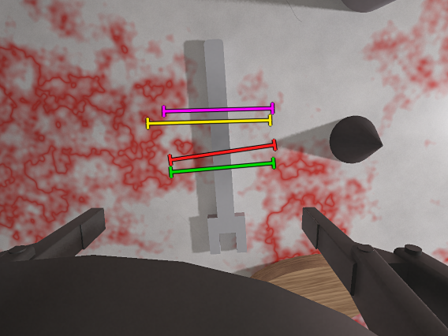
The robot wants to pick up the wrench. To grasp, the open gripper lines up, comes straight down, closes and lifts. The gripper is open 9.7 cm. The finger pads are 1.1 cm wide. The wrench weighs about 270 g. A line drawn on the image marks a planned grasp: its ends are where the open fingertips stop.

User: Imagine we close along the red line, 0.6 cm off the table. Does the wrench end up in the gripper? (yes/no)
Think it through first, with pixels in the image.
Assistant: Open fingertips: [170, 160] and [274, 144]
Way in: clear.
The fingers overlap it by 0.4 cm from their tips.
Width at the pads: 1.6 cm
Once gripped, the pads press on it head-on.
Weight: about 270 g
Center of mass: [222, 163], 1.0 cm horizontally from the middle of where it's gripped
The pads can hold that.
Answer: yes
